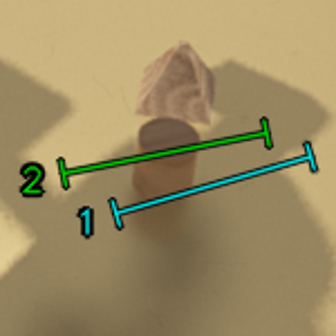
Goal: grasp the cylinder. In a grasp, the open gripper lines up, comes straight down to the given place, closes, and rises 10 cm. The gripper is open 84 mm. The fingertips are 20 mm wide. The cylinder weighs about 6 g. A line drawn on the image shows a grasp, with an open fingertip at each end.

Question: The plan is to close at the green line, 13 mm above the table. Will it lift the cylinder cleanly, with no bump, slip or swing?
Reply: Yes
